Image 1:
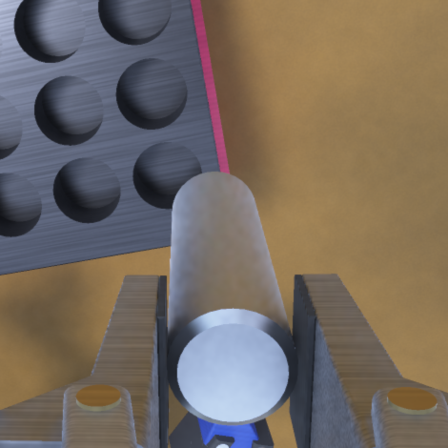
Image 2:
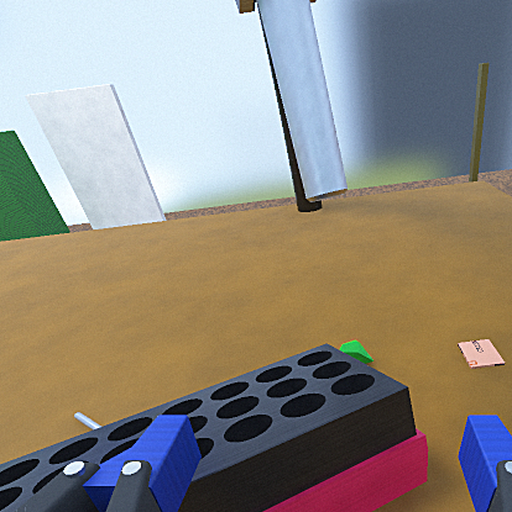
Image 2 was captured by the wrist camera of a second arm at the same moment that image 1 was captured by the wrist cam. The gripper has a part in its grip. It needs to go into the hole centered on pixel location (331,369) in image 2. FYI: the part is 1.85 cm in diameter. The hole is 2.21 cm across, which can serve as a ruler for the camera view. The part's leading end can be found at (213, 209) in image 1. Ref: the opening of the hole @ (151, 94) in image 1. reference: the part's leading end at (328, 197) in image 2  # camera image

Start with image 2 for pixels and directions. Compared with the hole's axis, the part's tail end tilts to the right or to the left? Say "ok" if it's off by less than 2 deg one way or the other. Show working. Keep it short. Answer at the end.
Tip at (328, 197)
50 mm back along its center line: (295, 55)
If it were straight, that would be at (295, 55)
The difference has a component of 0.0 px to the left
At about 2.62 px/mm, that's 0.0 / 2.62 = 0.0 mm
Its tail end leans asin(0.0 / 50) = 0° that way
So: ok
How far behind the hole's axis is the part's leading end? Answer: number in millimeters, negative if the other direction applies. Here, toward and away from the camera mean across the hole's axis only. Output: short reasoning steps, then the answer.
Tip at (328, 197), hole at (331, 369)
Gap along the axis ≈ 82.7 mm
Pushed straight in, it lands at (366, 367)
Its miss has a component of 6.3 px toward the viewer
Scale that way ≈ 0.7 px/mm
Offset = 6.3 / 0.7 = 9.0 mm
So: -9.0
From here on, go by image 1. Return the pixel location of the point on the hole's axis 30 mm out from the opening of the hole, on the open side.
(147, 112)
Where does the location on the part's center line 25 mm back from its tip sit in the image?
(218, 247)
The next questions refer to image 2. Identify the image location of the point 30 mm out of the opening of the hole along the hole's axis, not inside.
(317, 317)
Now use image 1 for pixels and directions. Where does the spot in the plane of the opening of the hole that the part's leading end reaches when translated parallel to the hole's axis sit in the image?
(204, 132)
